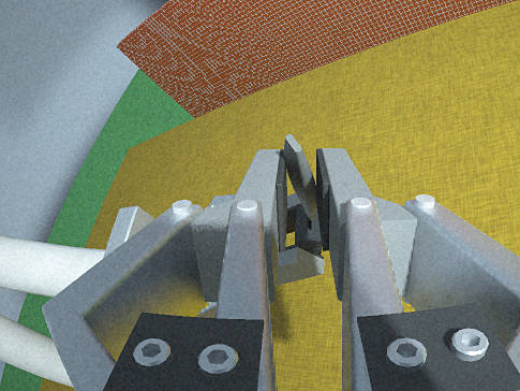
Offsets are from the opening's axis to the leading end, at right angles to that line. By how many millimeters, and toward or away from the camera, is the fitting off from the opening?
6.9 mm toward the camera.

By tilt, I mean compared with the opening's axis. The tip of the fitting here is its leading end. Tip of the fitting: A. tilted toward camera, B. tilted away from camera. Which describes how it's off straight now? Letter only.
B

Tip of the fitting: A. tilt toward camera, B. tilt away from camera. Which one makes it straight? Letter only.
A

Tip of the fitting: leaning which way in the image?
Right

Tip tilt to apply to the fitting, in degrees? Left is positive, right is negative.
+5°

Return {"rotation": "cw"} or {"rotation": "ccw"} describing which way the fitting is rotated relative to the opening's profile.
{"rotation": "ccw"}
